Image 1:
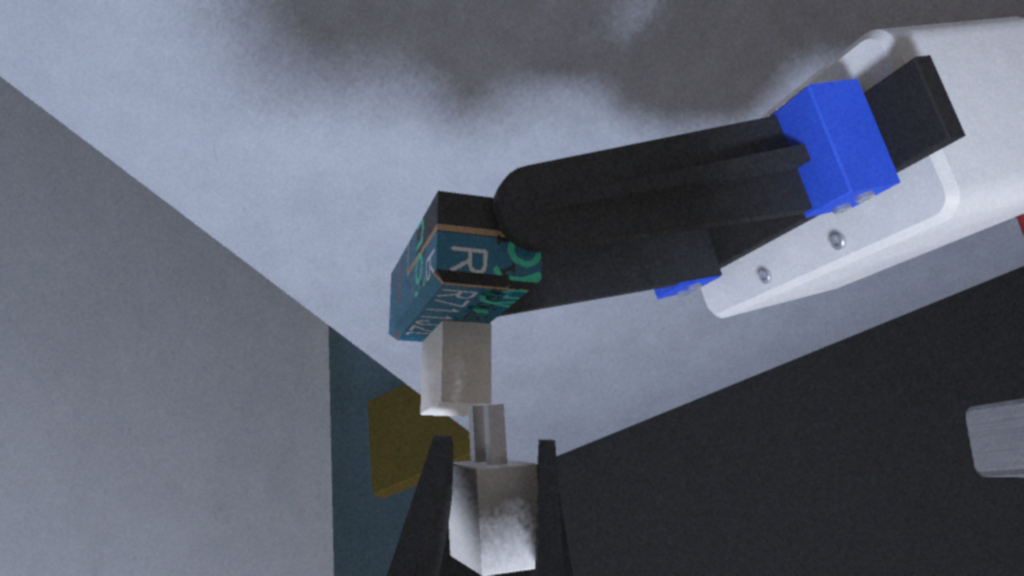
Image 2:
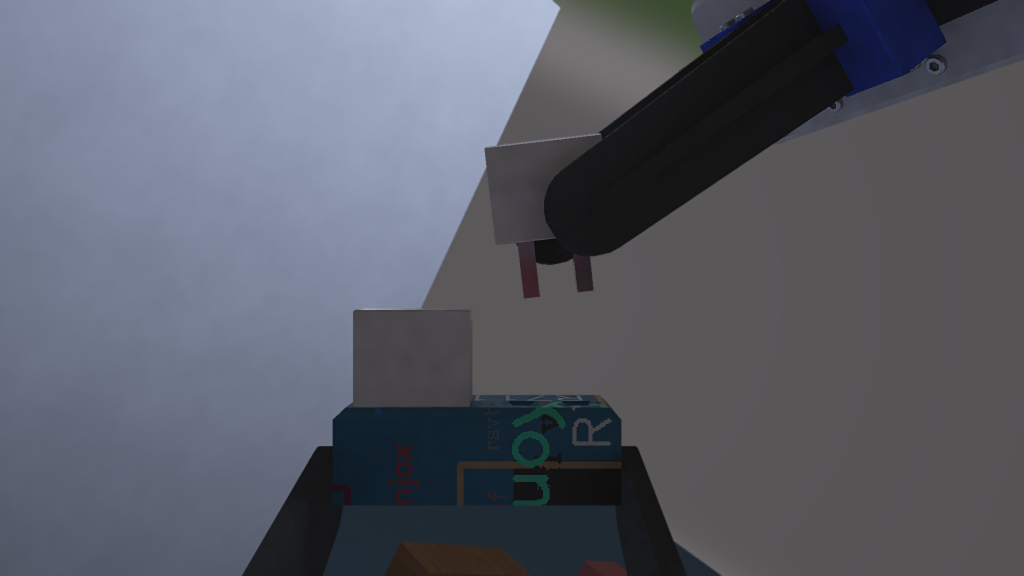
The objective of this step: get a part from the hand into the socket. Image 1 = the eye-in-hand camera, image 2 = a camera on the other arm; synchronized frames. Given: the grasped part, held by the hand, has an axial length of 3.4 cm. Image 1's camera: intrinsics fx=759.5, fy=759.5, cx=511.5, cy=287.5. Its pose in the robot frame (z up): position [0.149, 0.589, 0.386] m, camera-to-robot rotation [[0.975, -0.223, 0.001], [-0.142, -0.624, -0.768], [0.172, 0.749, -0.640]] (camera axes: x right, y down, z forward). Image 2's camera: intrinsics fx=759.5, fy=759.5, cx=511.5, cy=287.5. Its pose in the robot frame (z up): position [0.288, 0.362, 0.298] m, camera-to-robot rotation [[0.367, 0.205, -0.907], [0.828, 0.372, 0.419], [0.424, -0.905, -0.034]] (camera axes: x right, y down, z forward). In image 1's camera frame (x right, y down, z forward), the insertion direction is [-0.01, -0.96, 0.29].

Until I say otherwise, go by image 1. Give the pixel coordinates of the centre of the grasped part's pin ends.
(485, 405)
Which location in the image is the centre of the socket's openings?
(486, 302)
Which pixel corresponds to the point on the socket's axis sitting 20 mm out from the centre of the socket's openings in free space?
(486, 387)
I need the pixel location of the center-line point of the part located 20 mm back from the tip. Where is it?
(490, 497)
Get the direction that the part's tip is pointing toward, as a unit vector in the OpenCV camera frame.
[-0.06, -0.99, 0.16]
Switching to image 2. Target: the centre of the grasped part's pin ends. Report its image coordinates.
(558, 293)
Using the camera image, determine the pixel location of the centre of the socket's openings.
(550, 403)
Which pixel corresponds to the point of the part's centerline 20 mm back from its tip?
(548, 204)
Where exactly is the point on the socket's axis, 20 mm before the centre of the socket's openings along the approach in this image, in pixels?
(550, 313)
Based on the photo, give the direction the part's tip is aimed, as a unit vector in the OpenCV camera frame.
[0.12, 0.99, 0.09]
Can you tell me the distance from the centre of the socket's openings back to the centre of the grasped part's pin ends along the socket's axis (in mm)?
24.5
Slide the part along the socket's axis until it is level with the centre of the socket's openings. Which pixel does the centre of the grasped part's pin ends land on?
(558, 402)
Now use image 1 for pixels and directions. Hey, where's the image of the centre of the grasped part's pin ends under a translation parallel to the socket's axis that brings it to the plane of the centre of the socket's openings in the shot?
(485, 300)
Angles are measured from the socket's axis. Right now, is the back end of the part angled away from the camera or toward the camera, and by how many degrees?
Away from the camera, 8 degrees
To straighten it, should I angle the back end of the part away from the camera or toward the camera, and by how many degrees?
Toward the camera, 8 degrees
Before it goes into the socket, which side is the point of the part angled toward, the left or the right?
It's angled toward the left.
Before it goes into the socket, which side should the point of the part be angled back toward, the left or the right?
It should be angled back toward the right.
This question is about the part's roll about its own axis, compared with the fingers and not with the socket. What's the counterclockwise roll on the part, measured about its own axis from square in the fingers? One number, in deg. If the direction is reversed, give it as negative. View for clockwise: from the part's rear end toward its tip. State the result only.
-20
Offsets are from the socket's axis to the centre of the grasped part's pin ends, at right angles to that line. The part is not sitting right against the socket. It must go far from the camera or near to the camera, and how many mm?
Far from the camera, by 2.0 mm.
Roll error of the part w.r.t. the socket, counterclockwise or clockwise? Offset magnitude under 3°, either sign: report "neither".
neither
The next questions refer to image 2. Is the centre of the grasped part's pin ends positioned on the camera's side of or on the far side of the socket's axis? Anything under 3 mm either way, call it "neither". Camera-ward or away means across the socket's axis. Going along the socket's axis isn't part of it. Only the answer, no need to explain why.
neither
